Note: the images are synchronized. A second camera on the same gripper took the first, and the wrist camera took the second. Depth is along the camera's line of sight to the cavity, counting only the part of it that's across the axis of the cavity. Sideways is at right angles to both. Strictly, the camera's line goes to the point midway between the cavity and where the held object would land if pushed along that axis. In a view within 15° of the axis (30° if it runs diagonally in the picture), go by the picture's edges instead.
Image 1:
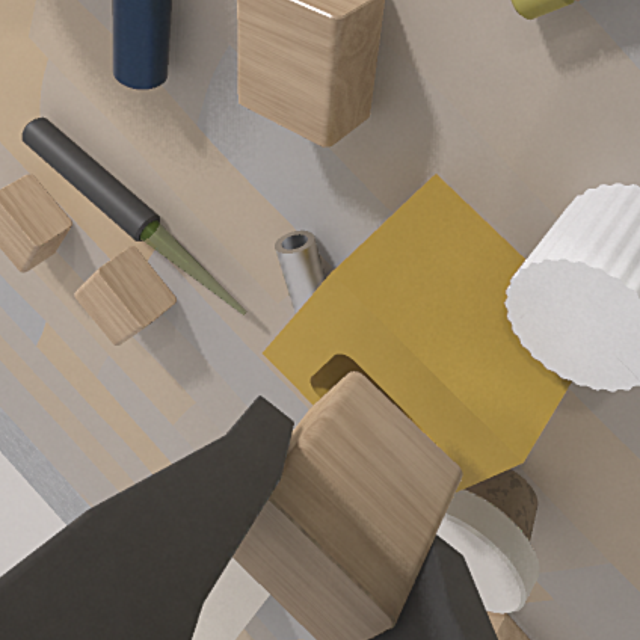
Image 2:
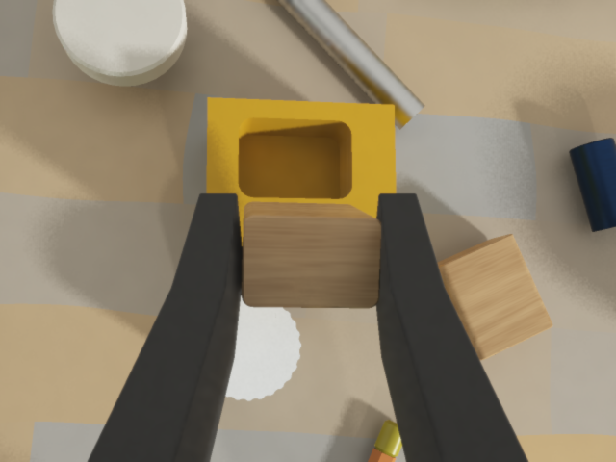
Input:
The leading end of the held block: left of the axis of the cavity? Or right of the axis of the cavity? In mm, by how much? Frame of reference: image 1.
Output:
right, 5.1 mm

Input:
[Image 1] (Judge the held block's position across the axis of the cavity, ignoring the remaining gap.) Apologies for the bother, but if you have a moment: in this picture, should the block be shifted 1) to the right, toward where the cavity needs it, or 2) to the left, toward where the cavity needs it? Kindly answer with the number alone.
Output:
2

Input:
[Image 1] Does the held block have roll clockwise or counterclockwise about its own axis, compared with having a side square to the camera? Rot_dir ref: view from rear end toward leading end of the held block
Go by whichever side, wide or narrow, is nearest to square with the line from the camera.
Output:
clockwise

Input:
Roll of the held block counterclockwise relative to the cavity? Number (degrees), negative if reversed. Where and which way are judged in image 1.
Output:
-1

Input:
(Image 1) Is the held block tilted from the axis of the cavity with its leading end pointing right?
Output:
no

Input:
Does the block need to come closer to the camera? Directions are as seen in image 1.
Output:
No.

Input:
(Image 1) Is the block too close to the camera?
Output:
Yes.

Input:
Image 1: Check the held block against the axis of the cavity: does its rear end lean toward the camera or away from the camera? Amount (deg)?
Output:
toward, 13°

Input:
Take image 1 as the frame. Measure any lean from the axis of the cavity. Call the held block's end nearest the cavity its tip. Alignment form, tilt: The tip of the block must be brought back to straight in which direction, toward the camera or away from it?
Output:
The tip must be brought back 13° toward the camera.
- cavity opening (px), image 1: (372, 416)
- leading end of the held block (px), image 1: (383, 441)
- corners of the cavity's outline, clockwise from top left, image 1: (305, 382), (341, 348), (447, 454), (400, 479)
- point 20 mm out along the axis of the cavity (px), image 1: (321, 478)
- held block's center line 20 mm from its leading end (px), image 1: (338, 515)
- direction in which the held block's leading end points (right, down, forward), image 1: [0.43, -0.40, 0.81]
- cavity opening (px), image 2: (295, 158)
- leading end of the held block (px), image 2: (299, 239)
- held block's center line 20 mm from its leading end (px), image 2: (306, 252)
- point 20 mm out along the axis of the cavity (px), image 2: (305, 140)
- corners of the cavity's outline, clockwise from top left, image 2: (238, 117), (351, 121), (352, 199), (238, 197)
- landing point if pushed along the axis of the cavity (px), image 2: (291, 246)
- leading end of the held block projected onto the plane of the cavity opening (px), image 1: (427, 384)

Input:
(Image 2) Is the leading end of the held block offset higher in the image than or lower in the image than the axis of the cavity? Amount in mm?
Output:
lower, 25.3 mm

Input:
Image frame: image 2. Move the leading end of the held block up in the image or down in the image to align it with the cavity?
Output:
up
